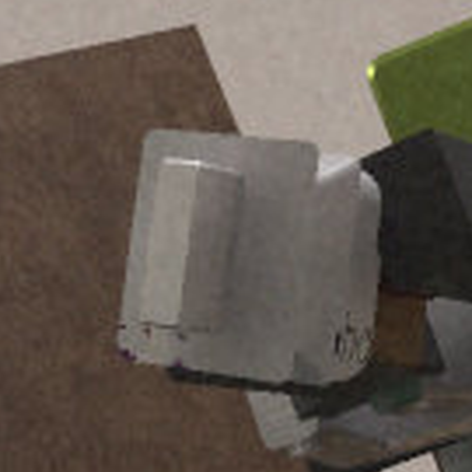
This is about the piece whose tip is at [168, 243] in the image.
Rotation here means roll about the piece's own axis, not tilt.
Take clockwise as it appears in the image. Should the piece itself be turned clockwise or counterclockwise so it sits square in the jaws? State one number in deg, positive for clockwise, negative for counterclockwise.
-29
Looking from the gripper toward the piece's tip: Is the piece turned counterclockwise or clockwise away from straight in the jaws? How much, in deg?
counterclockwise, 29°
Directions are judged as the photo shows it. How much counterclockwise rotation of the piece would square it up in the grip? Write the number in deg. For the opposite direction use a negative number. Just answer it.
29
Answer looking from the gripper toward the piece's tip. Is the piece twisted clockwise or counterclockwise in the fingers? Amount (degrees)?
counterclockwise, 29°
